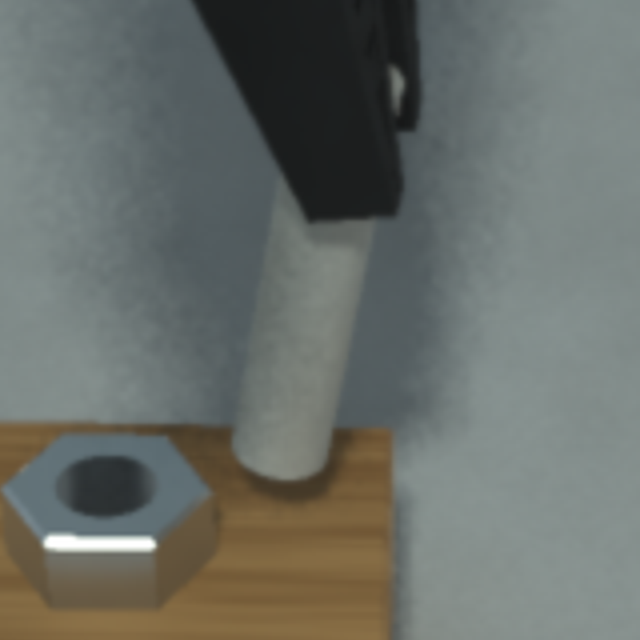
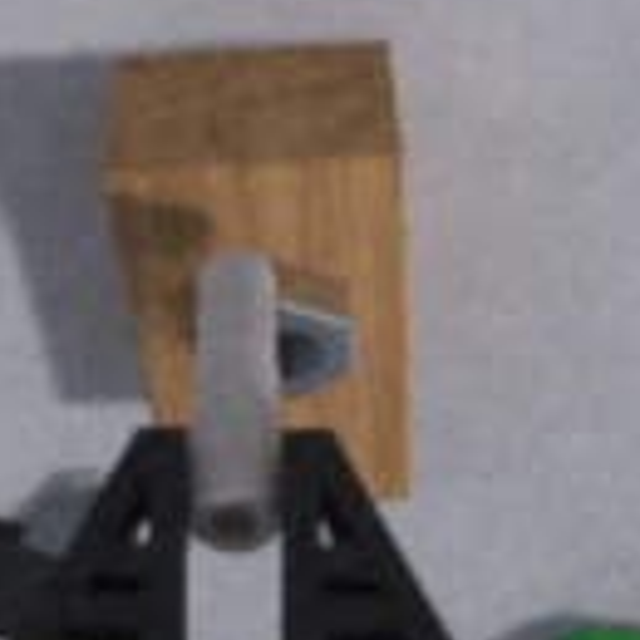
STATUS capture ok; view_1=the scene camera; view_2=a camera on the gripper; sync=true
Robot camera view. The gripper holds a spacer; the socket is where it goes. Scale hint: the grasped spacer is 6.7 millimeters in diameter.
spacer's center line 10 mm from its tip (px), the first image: (301, 335)
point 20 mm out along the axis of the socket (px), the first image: (89, 242)
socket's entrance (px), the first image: (106, 486)
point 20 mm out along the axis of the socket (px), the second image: (291, 525)

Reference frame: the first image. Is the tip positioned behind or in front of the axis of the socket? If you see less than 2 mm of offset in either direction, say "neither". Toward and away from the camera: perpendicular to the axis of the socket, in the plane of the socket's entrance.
behind

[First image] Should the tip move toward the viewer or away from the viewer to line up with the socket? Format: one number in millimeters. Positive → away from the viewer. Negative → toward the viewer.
-2.6
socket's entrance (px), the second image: (286, 355)
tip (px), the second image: (237, 278)

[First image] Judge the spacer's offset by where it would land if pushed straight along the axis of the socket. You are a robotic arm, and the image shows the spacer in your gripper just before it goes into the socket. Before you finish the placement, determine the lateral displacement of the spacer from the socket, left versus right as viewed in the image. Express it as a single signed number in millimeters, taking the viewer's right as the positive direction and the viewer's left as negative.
+12.0 mm

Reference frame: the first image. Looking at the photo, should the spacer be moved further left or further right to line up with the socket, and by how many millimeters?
Further left, 12.0 mm
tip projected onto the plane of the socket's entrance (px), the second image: (237, 273)
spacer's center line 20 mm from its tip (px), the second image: (235, 424)
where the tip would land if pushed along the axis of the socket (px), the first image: (279, 457)
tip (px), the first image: (279, 449)

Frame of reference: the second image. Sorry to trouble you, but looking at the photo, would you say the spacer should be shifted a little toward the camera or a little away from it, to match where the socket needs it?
away

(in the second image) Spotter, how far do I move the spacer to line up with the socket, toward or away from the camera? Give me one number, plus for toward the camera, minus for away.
-11.4 mm
